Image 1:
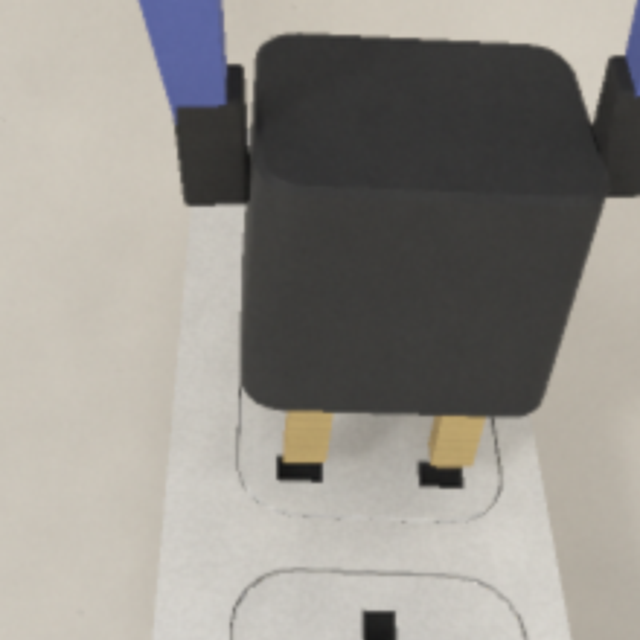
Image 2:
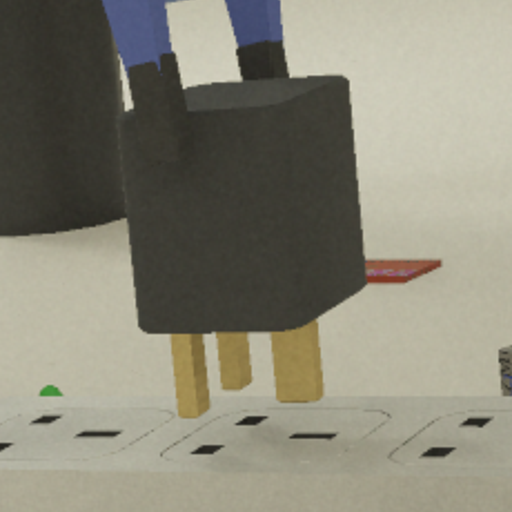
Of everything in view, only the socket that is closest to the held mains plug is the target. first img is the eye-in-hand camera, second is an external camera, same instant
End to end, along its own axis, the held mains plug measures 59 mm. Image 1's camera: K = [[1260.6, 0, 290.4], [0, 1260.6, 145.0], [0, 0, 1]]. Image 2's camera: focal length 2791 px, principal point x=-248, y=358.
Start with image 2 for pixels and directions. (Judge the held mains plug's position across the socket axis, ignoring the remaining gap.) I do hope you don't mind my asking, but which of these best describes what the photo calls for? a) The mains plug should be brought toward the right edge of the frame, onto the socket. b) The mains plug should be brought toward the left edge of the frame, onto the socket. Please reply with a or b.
a
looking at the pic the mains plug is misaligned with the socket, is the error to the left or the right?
to the left
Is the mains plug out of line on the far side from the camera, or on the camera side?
On the far side from the camera, 1 mm.
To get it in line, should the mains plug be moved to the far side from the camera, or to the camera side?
To the camera side, 1 mm.
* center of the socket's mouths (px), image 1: x=367, y=422
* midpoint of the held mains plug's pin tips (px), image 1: x=372, y=405
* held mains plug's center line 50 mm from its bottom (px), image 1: x=416, y=161
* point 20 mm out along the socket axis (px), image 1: x=382, y=339
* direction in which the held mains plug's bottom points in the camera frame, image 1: [-0.07, 0.77, 0.64]
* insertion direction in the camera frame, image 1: [-0.08, 0.77, 0.64]
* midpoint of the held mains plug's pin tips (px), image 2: x=263, y=400
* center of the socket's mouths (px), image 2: x=276, y=435
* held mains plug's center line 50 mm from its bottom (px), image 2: x=238, y=140
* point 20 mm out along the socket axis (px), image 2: x=266, y=333
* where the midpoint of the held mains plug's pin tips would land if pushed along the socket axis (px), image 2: x=266, y=435
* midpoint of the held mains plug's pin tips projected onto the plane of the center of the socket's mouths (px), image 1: x=367, y=432
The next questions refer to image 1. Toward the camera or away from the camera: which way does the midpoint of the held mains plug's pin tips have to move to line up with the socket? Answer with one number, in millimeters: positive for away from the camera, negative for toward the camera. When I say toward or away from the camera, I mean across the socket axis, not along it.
2
